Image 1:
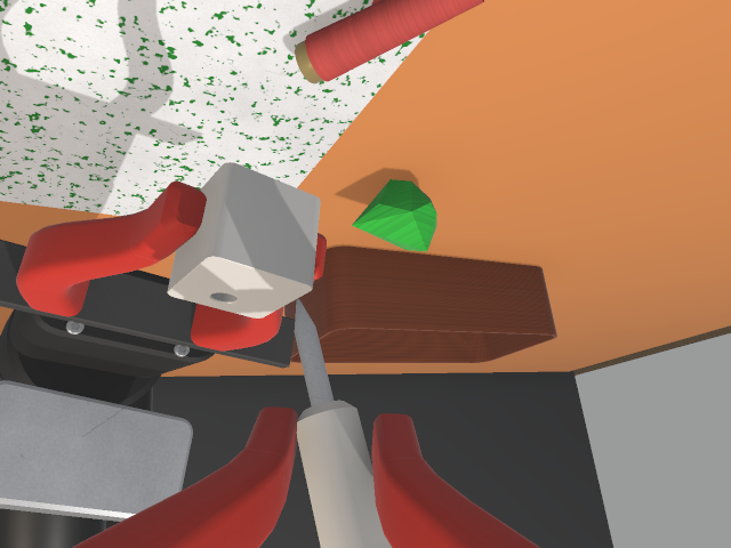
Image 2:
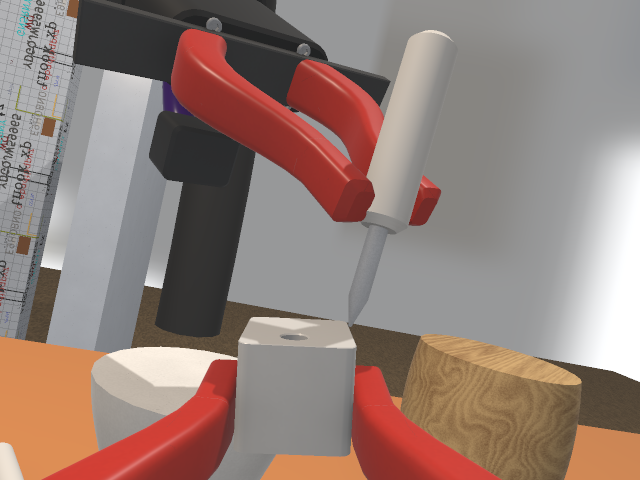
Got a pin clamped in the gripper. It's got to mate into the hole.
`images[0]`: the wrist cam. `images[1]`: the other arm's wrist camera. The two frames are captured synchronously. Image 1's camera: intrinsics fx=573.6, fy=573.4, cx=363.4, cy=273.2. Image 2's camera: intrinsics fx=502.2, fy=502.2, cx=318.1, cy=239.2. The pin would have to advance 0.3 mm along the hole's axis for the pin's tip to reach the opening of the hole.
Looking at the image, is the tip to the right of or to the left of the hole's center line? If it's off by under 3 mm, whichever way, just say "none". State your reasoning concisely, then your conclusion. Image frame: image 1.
Tip at (298, 300), hole at (224, 298)
Gap along the axis ≈ 0.3 mm
Pushed straight in, it lands at (298, 298)
Its miss has a component of 73.4 px to the right
Scale that way ≈ 4.8 px/mm
Offset = 73.4 / 4.8 = 15.3 mm
So: Right
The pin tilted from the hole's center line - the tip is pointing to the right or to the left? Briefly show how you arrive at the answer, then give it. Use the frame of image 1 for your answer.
Tip at (298, 300)
30 mm back along its center line: (332, 442)
If it were straight, that would be at (283, 447)
The difference has a component of 47.4 px to the right
At about 5.28 px/mm, that's 47.4 / 5.28 = 9.0 mm
Its rear end leans asin(9.0 / 30) = 17° that way, so its tip points to the left
So: Left
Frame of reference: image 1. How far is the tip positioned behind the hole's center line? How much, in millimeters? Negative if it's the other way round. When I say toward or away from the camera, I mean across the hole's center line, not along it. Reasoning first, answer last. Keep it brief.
Image 1: tip at (298, 300), hole at (224, 298)
Image 2: tip at (349, 326), hole at (294, 336)
Let g be the gap along the axis, d the offset away from image 1's camera, and s the offset to the right in image 1
s ≈ 15.3 mm
In image 1 it looks -1.8 mm out along the axis: 0.93 g + 0.35 d - 0.02 s = -1.8
In image 2 it looks 2.7 mm out along the axis: 0.97 g - 0.21 d + 0.09 s = 2.7
Solving: g = 0.3 mm, d = -5.0 mm
So: -5.0
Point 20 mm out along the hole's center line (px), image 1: (209, 391)
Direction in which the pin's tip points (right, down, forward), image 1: [-0.26, -0.88, 0.39]
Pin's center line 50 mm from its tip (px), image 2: (410, 121)
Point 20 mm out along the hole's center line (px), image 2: (299, 236)
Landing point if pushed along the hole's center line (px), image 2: (349, 327)
